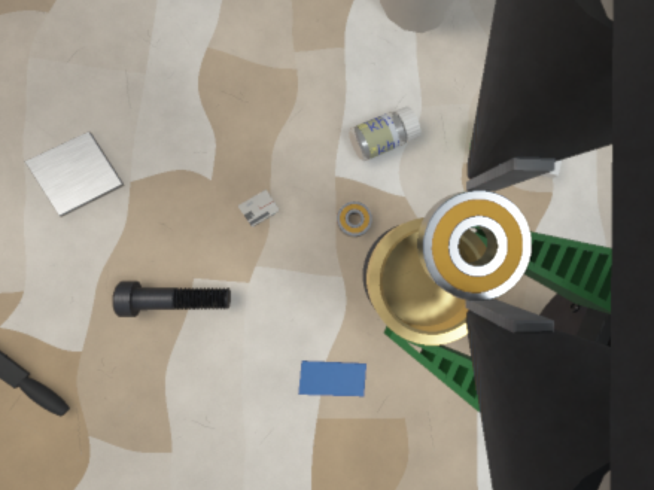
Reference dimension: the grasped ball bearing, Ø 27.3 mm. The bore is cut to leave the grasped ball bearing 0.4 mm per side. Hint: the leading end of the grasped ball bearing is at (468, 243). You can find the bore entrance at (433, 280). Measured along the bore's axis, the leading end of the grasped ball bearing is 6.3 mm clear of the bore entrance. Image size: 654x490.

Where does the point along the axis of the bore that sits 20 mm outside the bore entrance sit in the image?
(451, 286)

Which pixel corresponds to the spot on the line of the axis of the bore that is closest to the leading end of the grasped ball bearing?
(438, 282)

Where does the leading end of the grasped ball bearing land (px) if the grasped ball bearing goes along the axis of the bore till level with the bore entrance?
(461, 243)

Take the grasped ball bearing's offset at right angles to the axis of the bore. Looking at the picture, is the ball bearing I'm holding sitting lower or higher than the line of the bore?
higher

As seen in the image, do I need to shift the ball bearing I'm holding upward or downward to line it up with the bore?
downward

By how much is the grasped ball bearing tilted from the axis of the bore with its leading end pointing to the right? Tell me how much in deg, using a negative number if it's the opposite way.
2

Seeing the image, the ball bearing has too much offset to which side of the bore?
The right

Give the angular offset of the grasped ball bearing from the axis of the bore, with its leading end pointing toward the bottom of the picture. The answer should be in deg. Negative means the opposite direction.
-5
